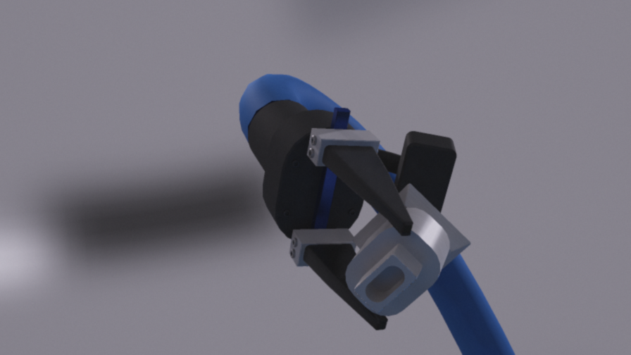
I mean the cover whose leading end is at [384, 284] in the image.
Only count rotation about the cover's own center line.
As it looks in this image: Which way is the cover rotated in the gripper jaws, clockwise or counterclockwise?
Clockwise
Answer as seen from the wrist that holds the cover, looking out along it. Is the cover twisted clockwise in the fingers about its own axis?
No
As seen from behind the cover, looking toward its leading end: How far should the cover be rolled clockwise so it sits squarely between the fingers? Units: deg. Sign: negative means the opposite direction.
29
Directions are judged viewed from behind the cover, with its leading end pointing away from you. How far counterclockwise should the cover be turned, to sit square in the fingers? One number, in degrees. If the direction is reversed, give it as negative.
-29
